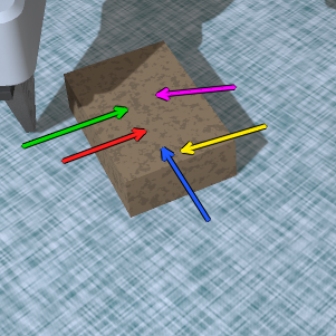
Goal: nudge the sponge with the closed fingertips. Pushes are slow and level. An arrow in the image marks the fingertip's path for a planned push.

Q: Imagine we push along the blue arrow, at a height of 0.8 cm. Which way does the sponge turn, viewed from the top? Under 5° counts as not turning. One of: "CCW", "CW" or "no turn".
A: no turn
